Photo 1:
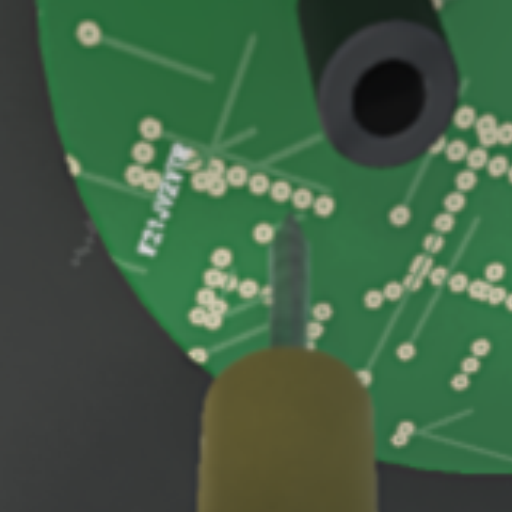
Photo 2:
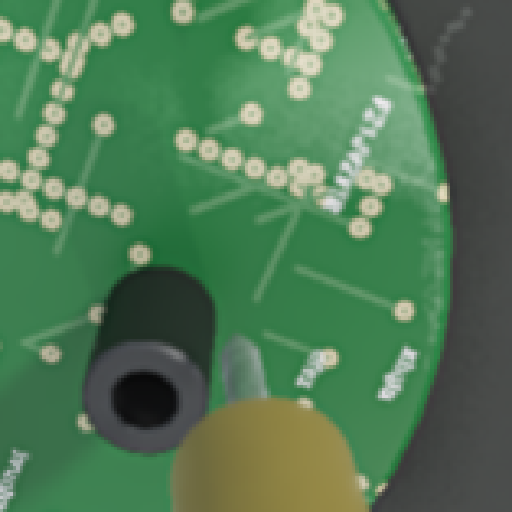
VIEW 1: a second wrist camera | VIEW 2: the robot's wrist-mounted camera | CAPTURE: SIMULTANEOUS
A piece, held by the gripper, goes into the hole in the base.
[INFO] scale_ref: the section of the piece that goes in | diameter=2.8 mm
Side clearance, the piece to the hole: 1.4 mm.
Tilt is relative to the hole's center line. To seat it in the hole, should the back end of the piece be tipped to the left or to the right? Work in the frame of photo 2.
left
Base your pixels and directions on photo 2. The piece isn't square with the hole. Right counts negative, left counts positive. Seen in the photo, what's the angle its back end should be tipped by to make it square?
5°
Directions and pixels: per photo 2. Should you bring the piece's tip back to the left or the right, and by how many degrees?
The right, 5°
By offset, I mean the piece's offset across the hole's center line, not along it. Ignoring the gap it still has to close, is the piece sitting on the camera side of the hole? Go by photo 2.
Yes
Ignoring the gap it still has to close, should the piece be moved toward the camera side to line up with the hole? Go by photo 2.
No
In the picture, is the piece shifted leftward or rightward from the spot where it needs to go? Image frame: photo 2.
It's shifted rightward.
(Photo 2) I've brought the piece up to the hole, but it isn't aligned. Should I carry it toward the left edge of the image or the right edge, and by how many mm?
The left edge, 6.5 mm
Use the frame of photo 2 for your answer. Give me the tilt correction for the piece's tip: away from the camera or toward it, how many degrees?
Toward the camera, 4°
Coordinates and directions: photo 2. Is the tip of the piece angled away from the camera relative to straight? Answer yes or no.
yes
